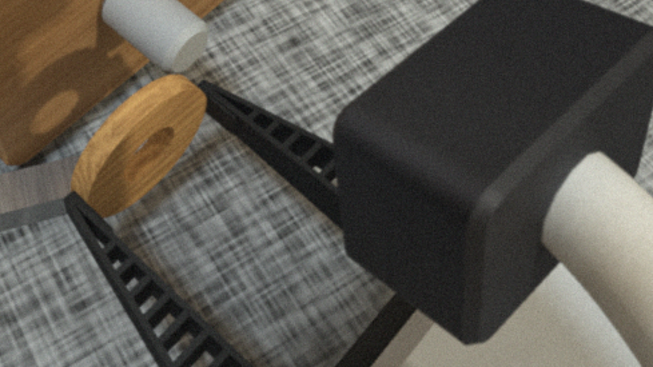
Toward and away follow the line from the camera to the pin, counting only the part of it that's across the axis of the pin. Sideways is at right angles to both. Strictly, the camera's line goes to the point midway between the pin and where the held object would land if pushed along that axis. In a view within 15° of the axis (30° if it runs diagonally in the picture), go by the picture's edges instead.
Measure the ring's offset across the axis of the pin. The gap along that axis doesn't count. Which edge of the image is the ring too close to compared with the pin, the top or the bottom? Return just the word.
bottom
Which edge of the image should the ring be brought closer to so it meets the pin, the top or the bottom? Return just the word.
top
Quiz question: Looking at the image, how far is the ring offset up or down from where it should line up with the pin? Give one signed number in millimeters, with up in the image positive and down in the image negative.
-28.8 mm
